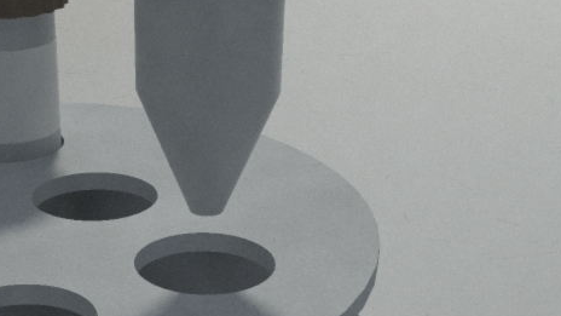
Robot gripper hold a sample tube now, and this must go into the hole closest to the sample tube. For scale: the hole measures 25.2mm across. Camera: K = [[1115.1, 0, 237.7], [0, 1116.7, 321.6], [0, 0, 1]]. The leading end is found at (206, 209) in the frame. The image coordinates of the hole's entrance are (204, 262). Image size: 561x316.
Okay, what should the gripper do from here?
It's lined up and straight, so slide it straight in.
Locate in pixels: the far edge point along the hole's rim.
(205, 232)
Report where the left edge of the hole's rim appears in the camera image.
(134, 260)
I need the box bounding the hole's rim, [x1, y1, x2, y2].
[134, 232, 275, 294]
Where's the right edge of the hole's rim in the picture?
(275, 263)
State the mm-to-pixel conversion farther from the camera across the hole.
2.5
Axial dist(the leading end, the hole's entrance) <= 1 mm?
no
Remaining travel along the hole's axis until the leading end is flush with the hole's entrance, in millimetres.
10.1 mm
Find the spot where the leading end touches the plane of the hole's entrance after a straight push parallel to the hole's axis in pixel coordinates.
(205, 262)
